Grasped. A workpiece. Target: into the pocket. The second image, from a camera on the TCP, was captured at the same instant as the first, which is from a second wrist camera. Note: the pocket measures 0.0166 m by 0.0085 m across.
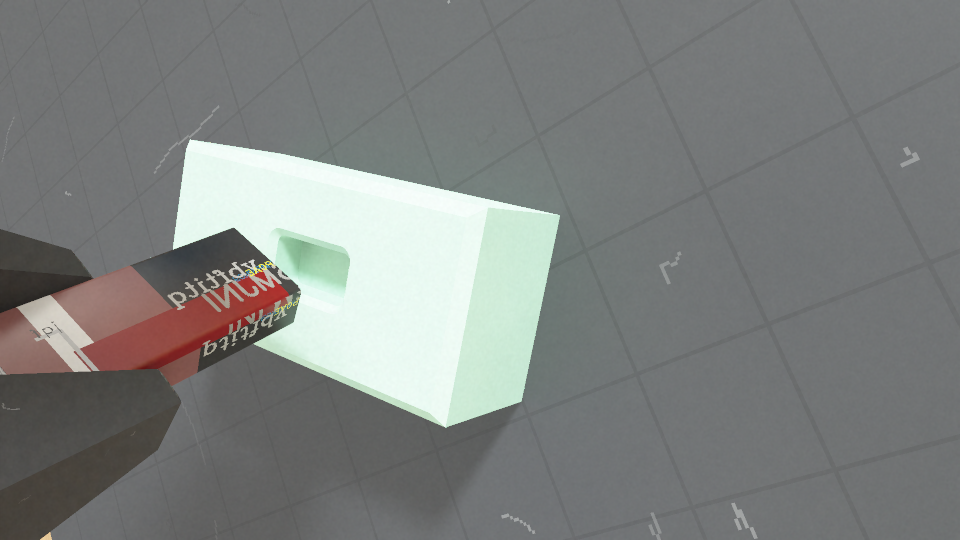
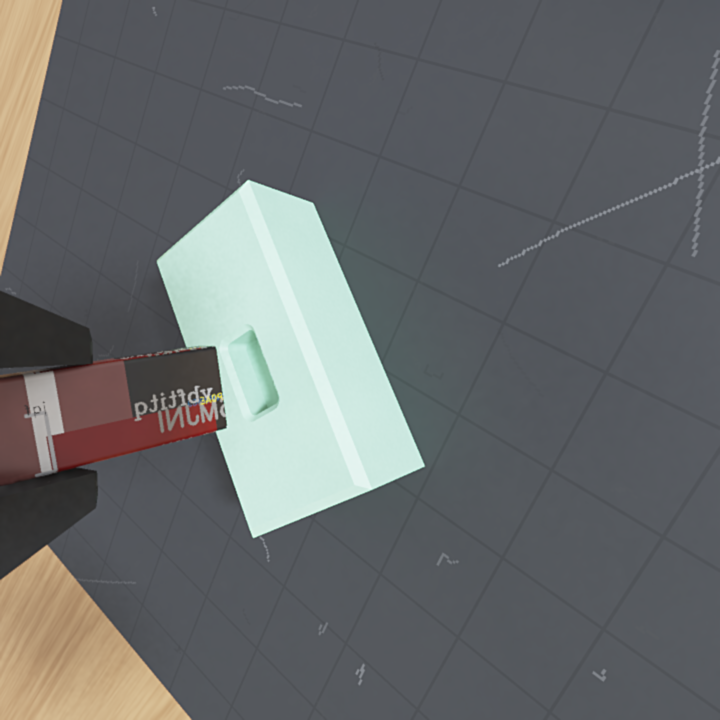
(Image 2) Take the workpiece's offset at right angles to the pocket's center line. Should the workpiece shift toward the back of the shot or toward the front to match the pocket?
Toward the back
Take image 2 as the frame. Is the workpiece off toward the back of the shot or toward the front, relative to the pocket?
Toward the front
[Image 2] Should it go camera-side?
No.
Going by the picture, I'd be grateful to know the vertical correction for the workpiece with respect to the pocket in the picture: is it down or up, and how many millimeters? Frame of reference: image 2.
Up, 2.2 mm
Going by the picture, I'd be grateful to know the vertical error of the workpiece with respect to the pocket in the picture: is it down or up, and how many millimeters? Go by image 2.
Down, 2.2 mm
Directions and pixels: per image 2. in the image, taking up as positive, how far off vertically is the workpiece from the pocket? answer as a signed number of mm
-2.2 mm
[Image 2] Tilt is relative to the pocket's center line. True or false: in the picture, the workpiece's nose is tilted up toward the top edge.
True
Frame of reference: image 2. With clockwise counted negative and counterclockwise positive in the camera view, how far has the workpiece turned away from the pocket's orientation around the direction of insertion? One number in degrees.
-25°
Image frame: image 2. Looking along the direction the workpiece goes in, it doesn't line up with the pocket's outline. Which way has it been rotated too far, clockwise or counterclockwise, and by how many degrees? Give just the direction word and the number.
clockwise 25
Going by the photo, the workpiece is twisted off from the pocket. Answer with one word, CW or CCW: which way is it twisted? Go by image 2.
CW
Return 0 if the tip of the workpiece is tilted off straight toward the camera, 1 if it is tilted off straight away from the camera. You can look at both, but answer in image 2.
0
